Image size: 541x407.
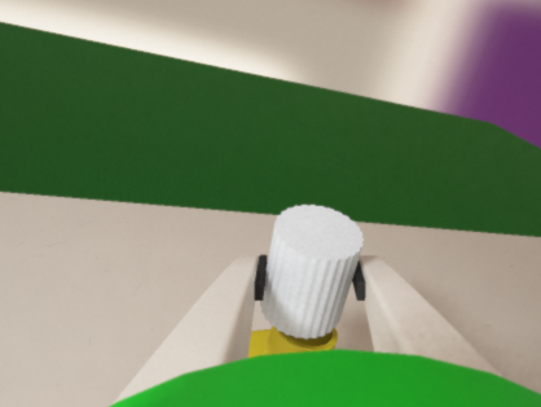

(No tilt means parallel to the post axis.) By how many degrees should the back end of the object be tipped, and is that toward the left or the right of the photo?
3°, toward the right.
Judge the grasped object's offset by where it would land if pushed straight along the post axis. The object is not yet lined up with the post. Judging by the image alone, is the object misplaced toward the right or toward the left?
Toward the left
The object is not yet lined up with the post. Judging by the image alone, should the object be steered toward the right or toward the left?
Toward the right
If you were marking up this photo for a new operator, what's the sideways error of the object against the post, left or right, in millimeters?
Left, 3.6 mm
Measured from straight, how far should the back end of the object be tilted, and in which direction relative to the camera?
10°, away from the camera
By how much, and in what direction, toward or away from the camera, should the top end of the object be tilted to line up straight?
10° away from the camera
